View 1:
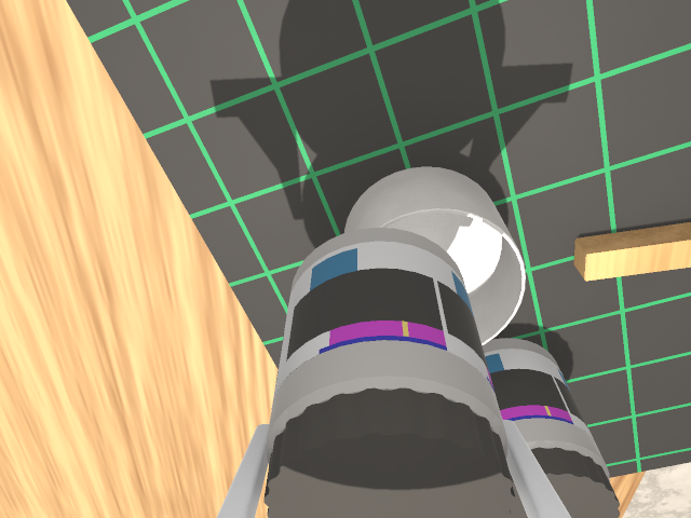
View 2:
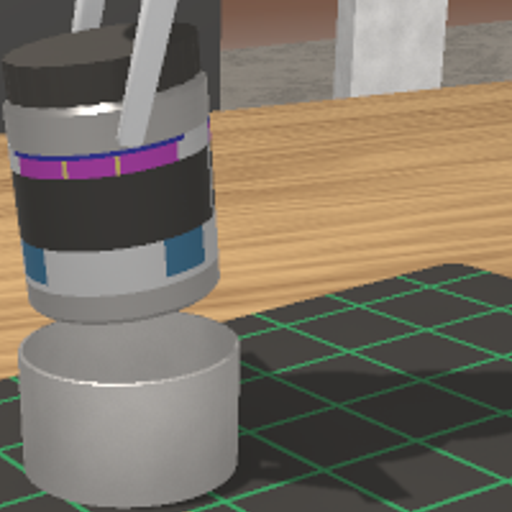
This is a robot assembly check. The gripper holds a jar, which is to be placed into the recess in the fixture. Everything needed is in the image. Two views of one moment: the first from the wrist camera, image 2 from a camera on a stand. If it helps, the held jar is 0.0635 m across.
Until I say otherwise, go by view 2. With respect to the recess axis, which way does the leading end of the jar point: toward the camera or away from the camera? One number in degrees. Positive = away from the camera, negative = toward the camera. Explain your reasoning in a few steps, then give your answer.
If it were straight, the jar would be seen about 72° from end-on
It's seen about 71° from end-on
Its rear end leans 72 - 71 = 1° toward the camera, so its leading end points away from the camera
Answer: 1

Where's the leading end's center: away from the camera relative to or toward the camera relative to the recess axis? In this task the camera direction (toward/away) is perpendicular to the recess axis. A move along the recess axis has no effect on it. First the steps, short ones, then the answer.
View 2: leading end at [123, 292], recess at [127, 344]
View 1: leading end at [377, 297], recess at [432, 292]
Let g be the gap along the axis, d the offset away from view 2's camera, and s the offset to the right in view 2
s ≈ -0.9 mm
In view 2 it looks 17.2 mm out along the axis: 0.94 g + 0.34 d = 17.2
In view 1 it looks -20.2 mm across the axis (right is positive): -0.88 d + 0.47 s = -20.2
Solving: g = 10.2 mm, d = 22.5 mm
Answer: away
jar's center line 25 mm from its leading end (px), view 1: [379, 346]
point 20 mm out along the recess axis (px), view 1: [439, 323]
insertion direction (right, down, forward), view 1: [0.02, -0.52, 0.85]
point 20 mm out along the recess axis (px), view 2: [126, 284]
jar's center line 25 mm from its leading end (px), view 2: [116, 218]
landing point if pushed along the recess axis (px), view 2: [124, 321]
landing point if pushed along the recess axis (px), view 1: [376, 282]

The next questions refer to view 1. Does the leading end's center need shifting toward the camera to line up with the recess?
no

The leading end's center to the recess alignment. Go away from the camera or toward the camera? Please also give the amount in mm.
away, 7.9 mm

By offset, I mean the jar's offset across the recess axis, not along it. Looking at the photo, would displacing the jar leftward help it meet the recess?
No

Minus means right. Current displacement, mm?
20.9 mm

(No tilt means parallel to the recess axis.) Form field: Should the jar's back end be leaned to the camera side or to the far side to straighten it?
The back end should be leaned 5° to the camera side.

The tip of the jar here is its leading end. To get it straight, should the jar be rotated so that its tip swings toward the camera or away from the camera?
Away from the camera
